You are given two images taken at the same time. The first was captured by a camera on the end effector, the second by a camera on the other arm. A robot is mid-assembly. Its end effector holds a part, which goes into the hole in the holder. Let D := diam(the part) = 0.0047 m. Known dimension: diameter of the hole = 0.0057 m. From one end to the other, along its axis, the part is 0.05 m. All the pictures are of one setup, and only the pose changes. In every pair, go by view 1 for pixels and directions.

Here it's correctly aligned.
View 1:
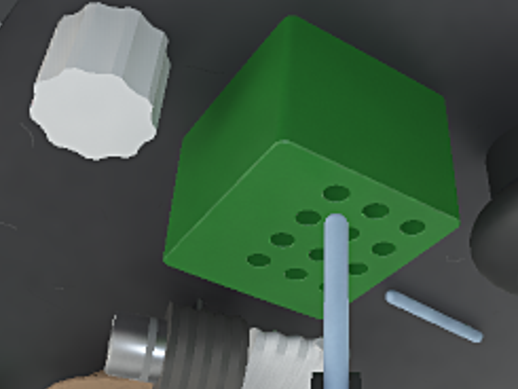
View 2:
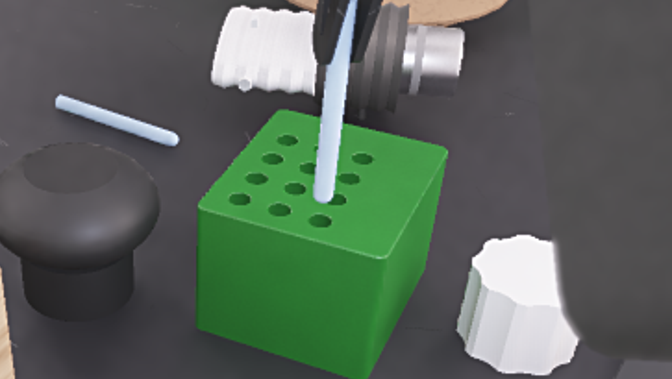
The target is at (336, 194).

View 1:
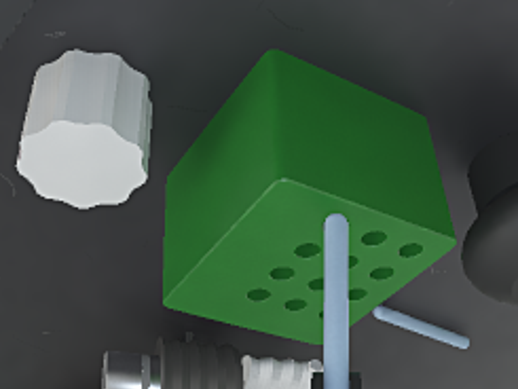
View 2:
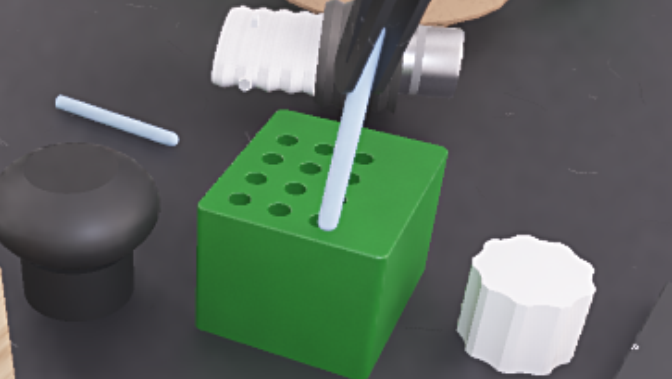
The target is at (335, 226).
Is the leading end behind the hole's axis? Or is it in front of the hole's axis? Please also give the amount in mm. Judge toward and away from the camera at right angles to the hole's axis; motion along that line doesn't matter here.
5.1 mm in front

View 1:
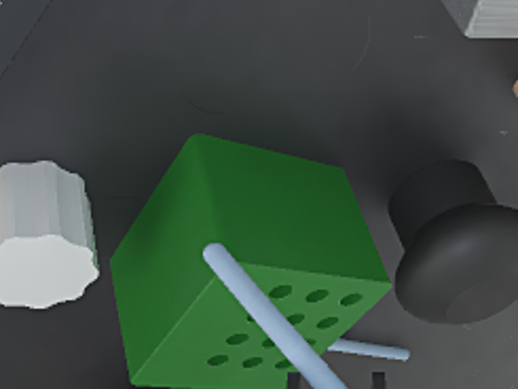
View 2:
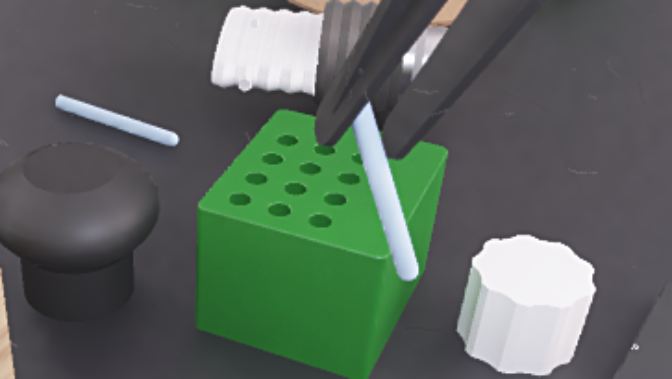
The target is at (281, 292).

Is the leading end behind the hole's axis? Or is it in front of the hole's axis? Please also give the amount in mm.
26.0 mm in front

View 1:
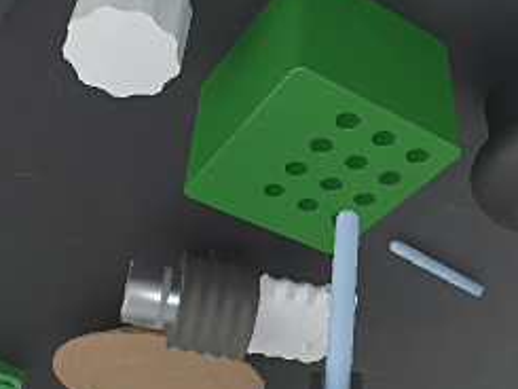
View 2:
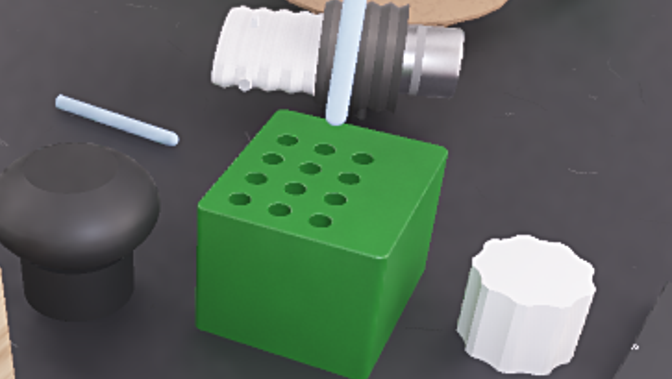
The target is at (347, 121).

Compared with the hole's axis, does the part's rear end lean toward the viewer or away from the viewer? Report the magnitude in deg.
2° away

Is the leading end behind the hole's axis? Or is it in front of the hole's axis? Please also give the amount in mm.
2.1 mm in front

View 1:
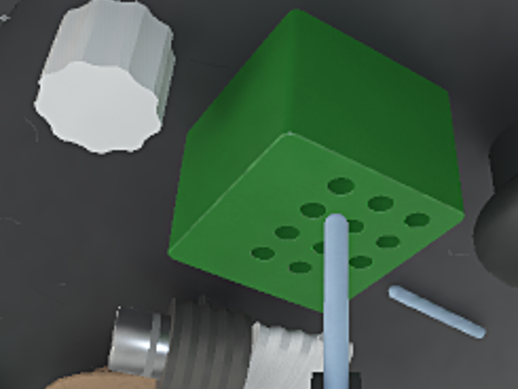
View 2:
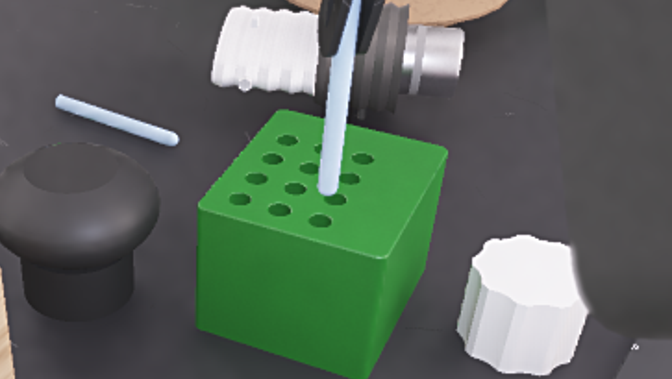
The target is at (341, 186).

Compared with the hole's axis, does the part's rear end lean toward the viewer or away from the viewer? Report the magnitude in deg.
0°

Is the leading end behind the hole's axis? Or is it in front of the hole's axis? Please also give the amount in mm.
0.5 mm behind

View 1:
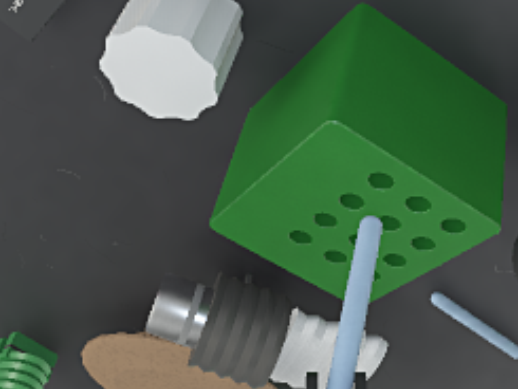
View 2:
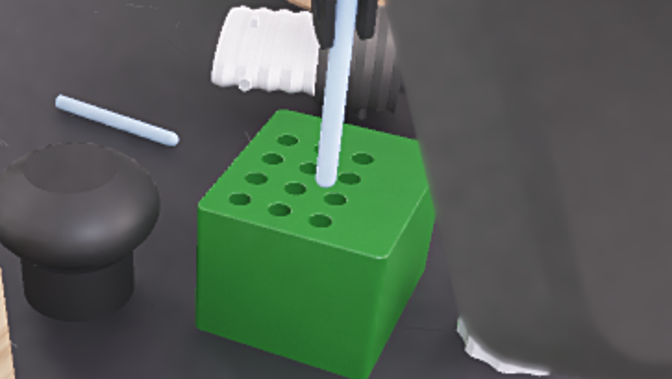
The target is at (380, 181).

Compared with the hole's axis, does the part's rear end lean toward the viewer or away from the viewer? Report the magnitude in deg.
0°

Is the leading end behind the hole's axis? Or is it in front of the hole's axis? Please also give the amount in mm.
0.1 mm behind
